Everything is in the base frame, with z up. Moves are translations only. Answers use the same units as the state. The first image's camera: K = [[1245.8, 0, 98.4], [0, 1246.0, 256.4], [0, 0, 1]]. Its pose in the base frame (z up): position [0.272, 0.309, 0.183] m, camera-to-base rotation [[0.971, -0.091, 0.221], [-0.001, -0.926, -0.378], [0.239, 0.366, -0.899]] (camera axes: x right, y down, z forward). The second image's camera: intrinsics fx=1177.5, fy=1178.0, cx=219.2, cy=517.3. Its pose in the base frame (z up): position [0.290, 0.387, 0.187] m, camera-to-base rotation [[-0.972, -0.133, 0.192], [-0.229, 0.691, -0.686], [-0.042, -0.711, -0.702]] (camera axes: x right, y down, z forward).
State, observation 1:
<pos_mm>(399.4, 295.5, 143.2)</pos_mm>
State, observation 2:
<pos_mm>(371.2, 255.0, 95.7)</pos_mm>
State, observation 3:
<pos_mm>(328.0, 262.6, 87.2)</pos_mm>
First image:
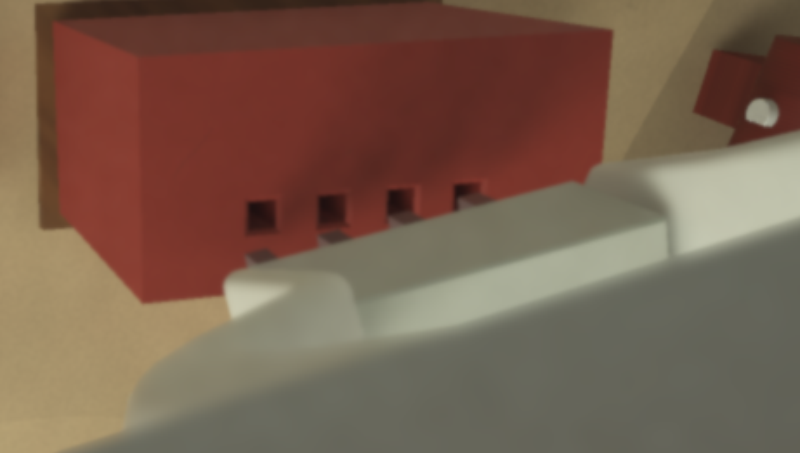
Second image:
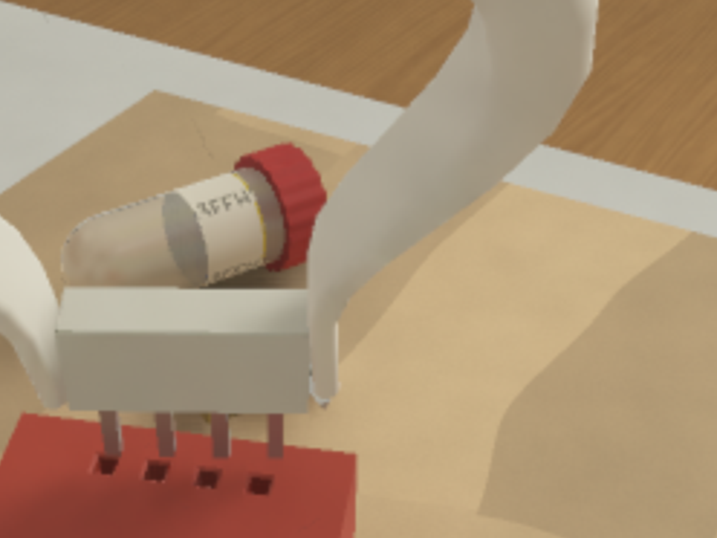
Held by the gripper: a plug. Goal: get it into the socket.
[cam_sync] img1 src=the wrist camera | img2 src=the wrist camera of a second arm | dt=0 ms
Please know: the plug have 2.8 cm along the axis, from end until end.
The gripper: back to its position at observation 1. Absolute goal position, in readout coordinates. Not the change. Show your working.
Now at (328.0, 262.6, 87.2)
Move by (71.4, 32.9, 56.0)
x: 328.0 + 71.4 = 399.4
y: 262.6 + 32.9 = 295.5
z: 87.2 + 56.0 = 143.2
=> (399.4, 295.5, 143.2)
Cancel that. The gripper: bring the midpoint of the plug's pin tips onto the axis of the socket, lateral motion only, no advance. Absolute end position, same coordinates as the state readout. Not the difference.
(329.9, 264.6, 87.0)
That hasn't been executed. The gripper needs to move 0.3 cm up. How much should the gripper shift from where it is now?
(0.0, 0.0, 3.0)
